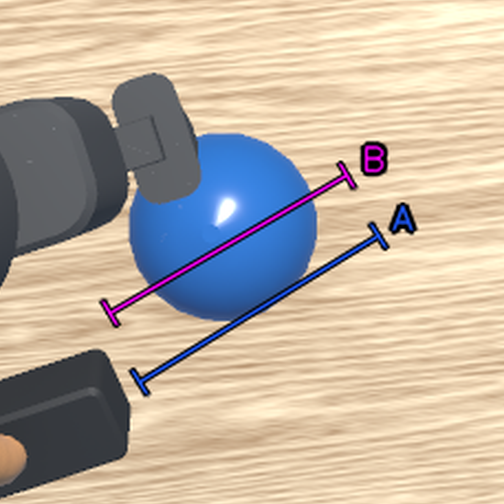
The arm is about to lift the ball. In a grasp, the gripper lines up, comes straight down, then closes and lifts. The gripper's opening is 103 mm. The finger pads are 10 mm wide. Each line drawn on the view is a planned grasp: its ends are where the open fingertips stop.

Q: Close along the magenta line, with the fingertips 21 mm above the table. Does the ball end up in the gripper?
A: Yes
